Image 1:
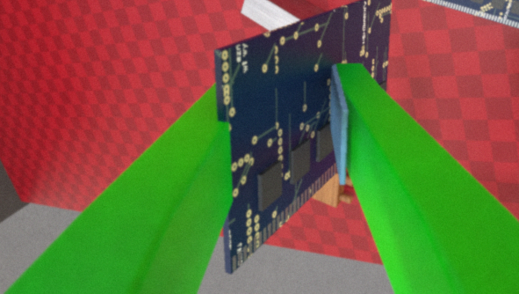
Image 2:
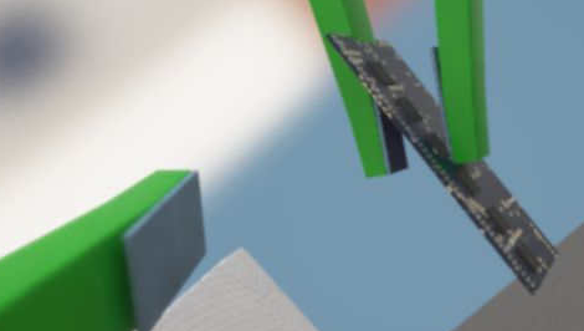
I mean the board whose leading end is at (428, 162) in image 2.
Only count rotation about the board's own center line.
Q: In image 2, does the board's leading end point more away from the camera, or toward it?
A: Toward
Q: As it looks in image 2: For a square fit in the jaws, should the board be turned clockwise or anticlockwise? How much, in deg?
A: Clockwise, 30 degrees
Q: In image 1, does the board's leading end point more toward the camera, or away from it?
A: Away
